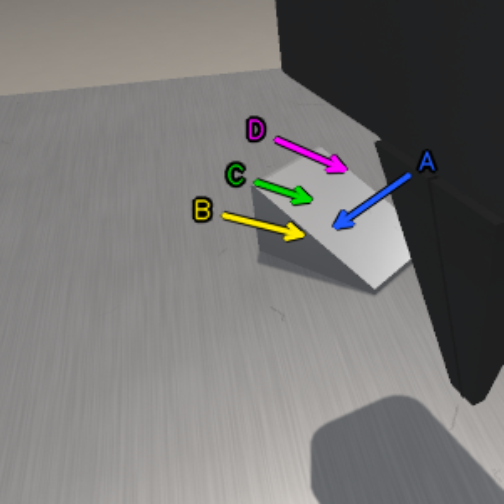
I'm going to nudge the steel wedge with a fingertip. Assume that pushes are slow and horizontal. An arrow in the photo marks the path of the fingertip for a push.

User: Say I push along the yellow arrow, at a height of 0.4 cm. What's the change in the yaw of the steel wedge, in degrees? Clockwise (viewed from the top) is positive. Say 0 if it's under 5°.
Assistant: -17
